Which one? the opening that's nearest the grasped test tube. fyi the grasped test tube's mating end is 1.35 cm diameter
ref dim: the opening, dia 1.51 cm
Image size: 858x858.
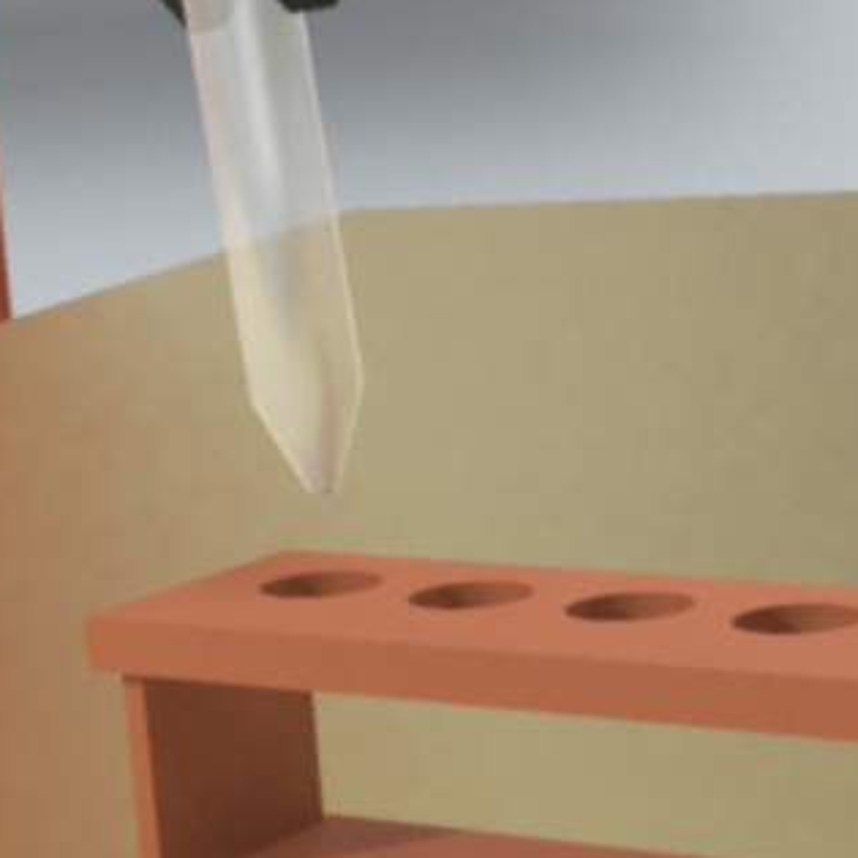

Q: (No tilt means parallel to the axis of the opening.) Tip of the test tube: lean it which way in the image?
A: Left

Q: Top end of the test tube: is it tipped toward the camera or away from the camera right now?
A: away

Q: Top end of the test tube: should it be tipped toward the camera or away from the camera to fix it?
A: toward

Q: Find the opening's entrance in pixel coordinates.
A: (321, 584)

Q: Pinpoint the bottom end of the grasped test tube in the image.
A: (324, 492)

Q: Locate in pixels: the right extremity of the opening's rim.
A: (383, 579)

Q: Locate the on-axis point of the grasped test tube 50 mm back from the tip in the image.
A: (254, 76)

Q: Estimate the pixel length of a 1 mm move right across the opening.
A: 8.3

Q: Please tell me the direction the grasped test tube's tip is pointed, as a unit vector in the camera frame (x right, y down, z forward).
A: [0.15, 0.98, 0.16]

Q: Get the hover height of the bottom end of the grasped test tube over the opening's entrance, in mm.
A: 11.0 mm

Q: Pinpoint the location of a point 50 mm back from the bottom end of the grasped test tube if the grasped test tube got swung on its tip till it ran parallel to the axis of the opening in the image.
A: (288, 73)

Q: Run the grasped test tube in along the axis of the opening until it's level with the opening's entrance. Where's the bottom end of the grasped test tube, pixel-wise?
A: (332, 581)
